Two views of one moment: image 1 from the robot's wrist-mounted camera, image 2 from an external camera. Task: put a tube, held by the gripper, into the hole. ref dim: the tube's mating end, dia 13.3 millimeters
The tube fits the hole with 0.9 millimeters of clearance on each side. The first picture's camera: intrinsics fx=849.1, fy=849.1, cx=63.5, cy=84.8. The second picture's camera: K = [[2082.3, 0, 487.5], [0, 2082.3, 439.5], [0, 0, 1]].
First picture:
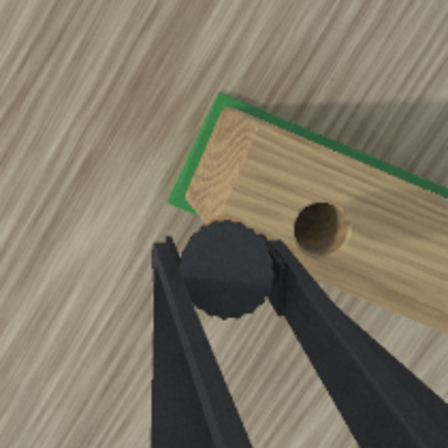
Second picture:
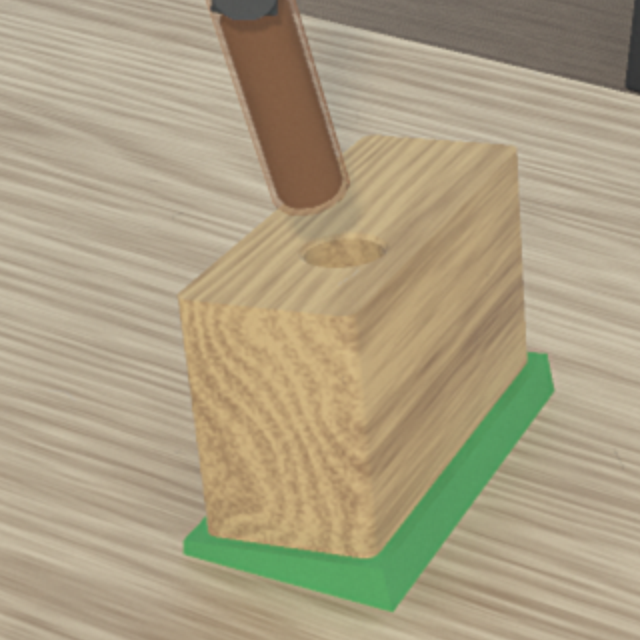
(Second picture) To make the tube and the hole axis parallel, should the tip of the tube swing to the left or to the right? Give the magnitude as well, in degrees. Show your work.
Tip at (312, 194)
30 mm back along its center line: (262, 38)
If it were straight, that would be at (295, 17)
The difference has a component of 33.8 px to the left
At about 6.36 px/mm, that's 33.8 / 6.36 = 5.3 mm
Its tail end leans asin(5.3 / 30) = 10° that way, so its tip points to the right
So: 10° left

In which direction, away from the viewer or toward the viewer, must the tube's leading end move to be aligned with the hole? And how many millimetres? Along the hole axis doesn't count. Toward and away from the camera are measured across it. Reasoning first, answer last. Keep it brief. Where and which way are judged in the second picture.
The second picture: tip at (312, 194), hole at (343, 250)
The first picture: tip at (226, 241), hole at (321, 229)
Let g be the gap along the axis, d the offset away from the second picture's camera, and s the offset to the right in the second picture
s ≈ -4.5 mm
In the second picture it looks 9.5 mm out along the axis: 0.93 g + 0.38 d = 9.5
In the first picture it looks 16.6 mm across the axis (down is positive): -0.64 d + 0.77 s = 16.6
Solving: g = 23.0 mm, d = -31.4 mm
So: 31.4 mm away

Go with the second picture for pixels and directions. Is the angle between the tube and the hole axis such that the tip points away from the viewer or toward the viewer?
away

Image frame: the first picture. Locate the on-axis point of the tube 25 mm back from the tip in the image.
(226, 251)

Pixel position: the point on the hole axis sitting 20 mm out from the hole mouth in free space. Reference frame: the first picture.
(347, 248)

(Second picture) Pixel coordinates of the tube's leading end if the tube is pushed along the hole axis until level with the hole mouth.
(324, 321)

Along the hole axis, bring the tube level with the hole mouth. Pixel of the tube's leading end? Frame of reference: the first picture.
(208, 220)

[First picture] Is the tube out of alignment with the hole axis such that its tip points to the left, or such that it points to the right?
right

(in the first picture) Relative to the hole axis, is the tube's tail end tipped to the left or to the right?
left
